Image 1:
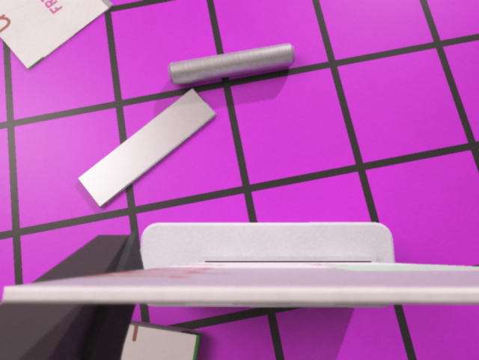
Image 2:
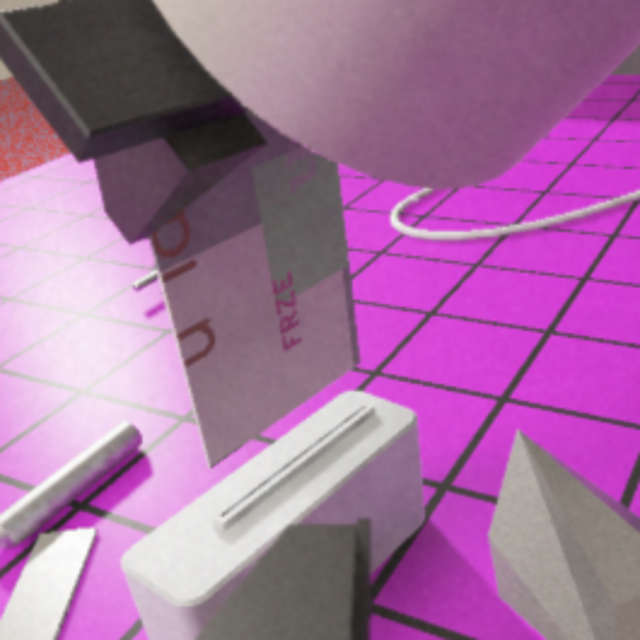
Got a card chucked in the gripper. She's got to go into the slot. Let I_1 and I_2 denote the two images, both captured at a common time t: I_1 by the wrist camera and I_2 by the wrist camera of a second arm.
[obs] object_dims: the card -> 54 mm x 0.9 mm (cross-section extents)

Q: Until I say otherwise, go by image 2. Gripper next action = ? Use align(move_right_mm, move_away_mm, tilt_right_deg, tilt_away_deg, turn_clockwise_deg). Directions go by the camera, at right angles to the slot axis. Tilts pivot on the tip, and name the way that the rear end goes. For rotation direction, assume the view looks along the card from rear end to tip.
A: align(-0.1, 0.0, 0, 0, 0)
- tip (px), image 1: (293,264)
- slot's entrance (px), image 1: (287,263)
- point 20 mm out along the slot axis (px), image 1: (295,264)
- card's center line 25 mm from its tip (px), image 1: (306,266)
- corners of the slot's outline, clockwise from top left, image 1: (207,260), (369,260), (369,265), (207,265)
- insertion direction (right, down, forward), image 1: [0.03, 0.21, 0.98]
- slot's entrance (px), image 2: (299,456)
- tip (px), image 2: (291,411)
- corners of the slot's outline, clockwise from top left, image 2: (221,513), (361,406), (365,407), (225,515)
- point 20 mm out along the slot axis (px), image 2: (287,391)
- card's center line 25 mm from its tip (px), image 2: (275,323)
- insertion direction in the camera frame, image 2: [0.09, 0.83, 0.55]
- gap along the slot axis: 14.1 mm
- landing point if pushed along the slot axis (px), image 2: (299,456)
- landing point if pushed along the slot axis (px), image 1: (288,263)
